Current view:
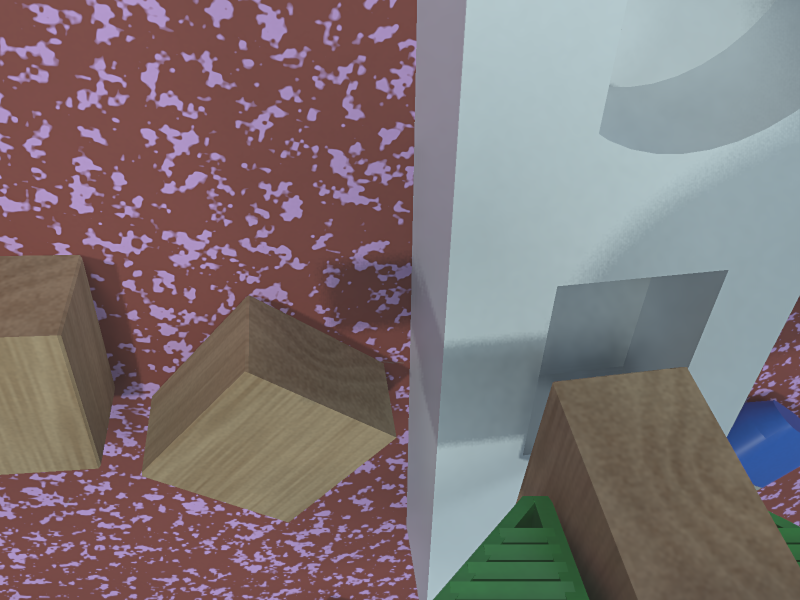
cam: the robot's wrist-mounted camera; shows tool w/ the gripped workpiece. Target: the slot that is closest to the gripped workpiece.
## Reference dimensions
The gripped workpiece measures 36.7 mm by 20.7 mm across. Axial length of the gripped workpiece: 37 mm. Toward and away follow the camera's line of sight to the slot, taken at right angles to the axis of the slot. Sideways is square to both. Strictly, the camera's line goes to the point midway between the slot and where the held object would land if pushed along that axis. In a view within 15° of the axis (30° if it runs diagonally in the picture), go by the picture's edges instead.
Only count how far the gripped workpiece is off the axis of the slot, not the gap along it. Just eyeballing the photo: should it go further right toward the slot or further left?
It should go further right.

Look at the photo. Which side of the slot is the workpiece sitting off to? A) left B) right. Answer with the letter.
A

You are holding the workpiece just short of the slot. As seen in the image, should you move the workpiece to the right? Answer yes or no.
Yes

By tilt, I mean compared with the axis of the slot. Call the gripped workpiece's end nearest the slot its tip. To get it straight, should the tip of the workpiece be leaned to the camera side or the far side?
Lean it 3° to the far side.

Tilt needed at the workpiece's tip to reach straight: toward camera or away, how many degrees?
Away, 3°

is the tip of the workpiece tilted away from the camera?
no
